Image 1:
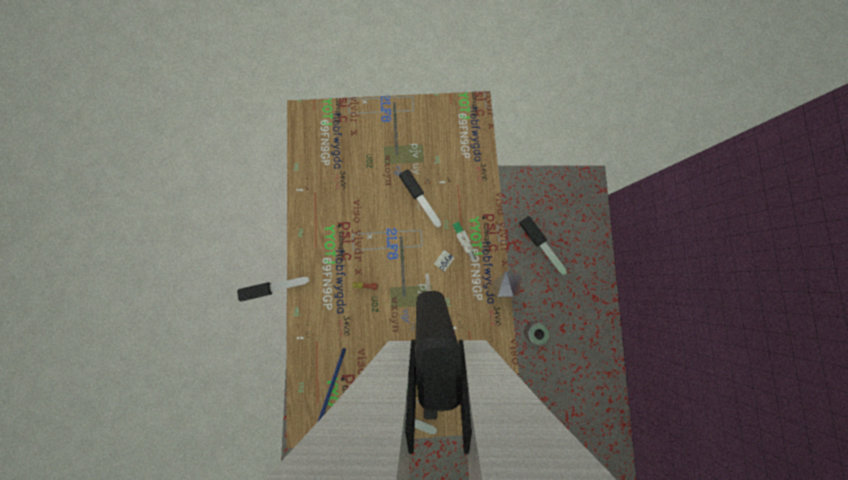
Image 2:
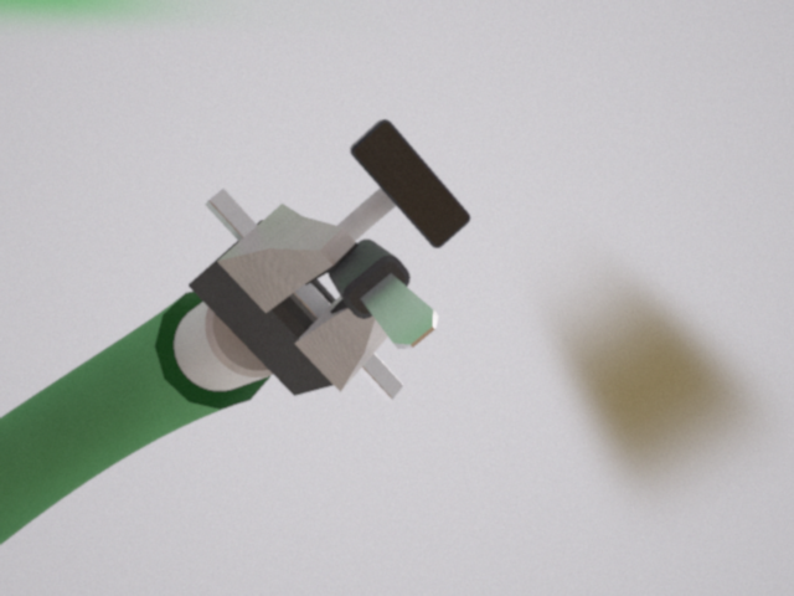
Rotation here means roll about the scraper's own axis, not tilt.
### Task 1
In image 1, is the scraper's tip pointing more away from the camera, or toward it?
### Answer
away
